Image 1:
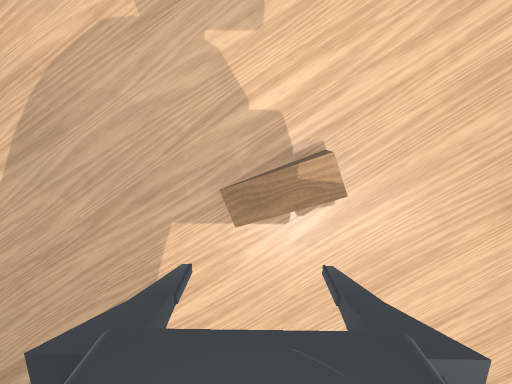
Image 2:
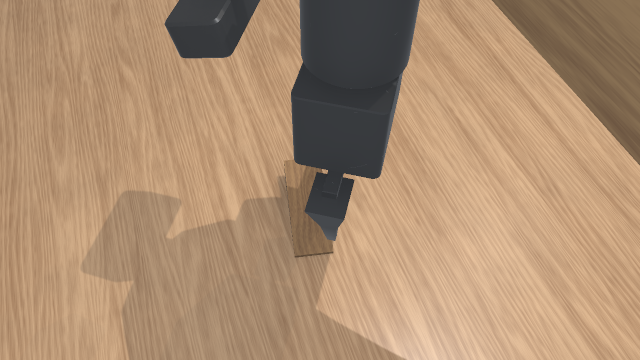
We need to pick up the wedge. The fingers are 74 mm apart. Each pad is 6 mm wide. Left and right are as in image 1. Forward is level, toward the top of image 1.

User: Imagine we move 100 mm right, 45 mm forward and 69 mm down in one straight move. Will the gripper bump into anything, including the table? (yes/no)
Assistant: yes

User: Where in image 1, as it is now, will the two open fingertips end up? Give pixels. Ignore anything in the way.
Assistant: [337, 172] and [432, 173]
